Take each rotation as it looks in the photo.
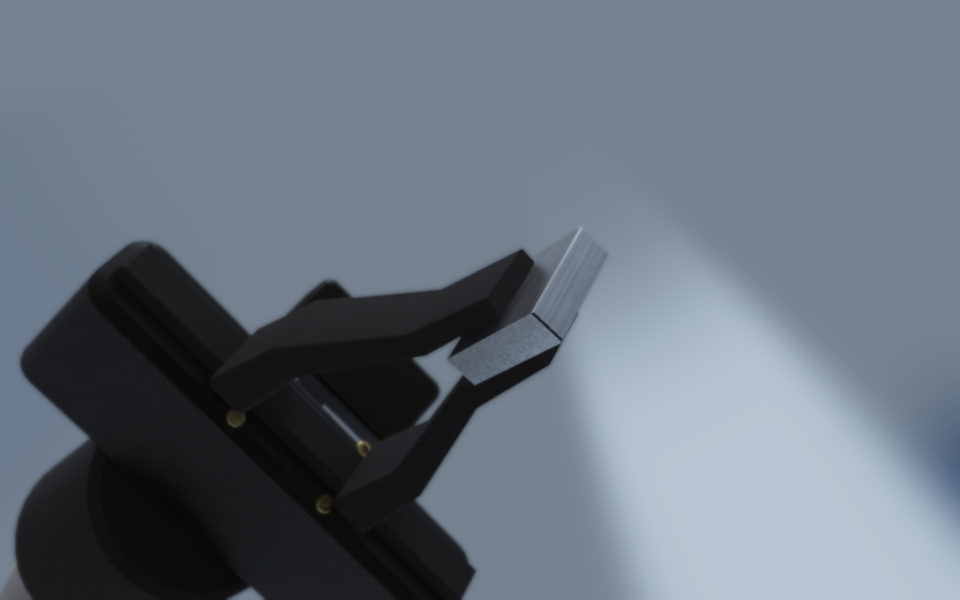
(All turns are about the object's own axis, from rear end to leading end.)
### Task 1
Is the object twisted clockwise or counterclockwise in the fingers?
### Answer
Counterclockwise
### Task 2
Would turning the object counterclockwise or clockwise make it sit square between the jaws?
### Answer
Clockwise
